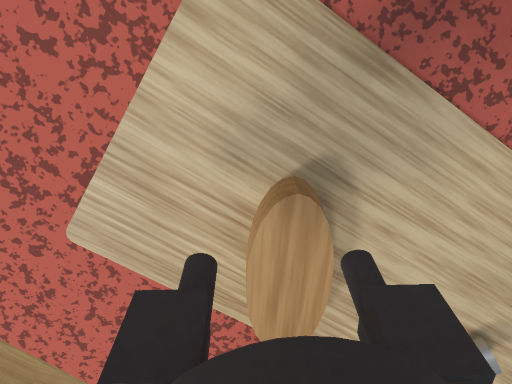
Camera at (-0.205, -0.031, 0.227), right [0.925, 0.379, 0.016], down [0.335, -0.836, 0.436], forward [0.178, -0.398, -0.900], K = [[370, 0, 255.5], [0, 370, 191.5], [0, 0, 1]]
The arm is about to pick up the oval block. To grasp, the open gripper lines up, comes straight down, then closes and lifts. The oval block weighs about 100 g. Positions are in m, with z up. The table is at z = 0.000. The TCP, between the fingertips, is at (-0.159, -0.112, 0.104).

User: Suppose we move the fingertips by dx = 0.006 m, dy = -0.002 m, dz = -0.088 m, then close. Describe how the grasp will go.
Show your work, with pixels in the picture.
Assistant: Open fingertips: (236, 184) and (315, 182)
Their height above the table: 0.015 m
Way in: clear.
The fingers overlap it by 0.012 m from their tips.
They only catch its edge, so the first finger pushes it aside.
Answer: A finger catches its edge, and pushes it aside.
